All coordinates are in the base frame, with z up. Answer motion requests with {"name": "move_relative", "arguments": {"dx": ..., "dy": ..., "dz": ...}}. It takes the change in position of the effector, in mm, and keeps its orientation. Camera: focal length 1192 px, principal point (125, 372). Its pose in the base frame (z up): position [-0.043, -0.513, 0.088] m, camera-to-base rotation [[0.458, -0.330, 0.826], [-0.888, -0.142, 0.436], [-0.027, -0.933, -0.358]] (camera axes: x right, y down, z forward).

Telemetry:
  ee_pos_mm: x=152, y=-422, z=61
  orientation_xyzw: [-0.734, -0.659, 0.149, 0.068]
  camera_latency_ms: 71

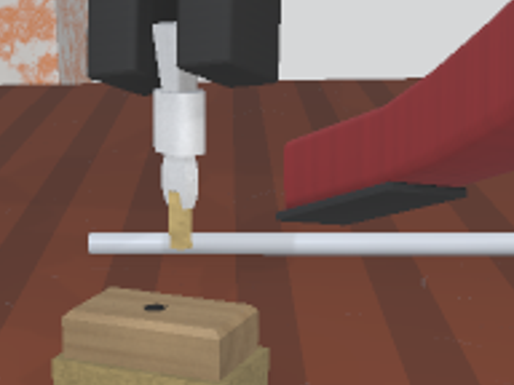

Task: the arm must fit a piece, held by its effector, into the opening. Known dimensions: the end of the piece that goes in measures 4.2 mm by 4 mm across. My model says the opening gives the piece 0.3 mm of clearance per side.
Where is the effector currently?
x=152, y=-422, z=61
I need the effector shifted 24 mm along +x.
{"name": "move_relative", "arguments": {"dx": 24, "dy": 0, "dz": 0}}
